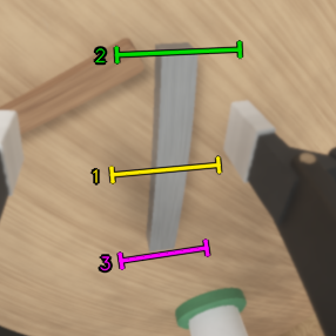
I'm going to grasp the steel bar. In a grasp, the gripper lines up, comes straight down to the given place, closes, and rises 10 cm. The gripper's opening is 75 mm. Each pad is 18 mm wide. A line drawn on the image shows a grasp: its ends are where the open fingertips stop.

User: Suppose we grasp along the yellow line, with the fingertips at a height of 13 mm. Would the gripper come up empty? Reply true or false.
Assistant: false
